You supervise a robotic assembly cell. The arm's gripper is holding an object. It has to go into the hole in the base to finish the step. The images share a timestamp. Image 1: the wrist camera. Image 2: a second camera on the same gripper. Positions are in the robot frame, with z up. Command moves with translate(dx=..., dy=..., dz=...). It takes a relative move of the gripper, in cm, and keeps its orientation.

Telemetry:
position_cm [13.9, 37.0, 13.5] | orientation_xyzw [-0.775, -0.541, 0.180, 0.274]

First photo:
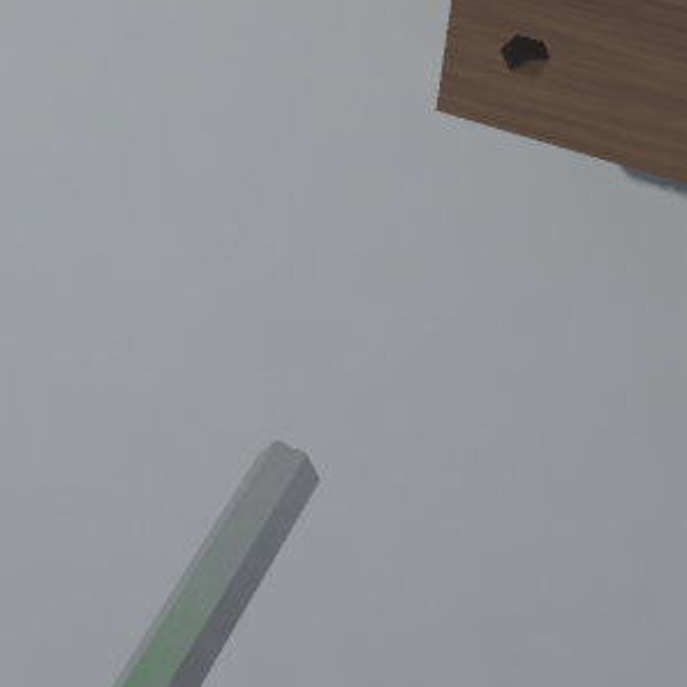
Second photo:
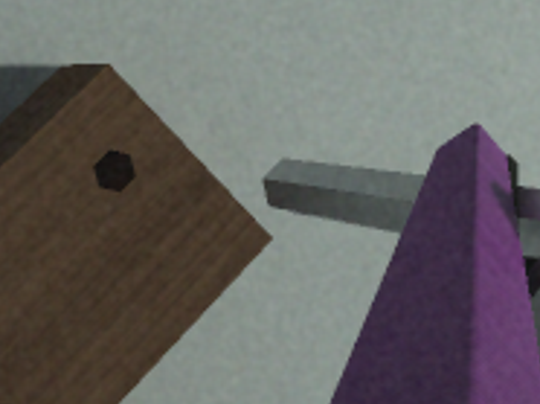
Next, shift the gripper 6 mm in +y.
translate(dx=0.0, dy=0.6, dz=0.0)
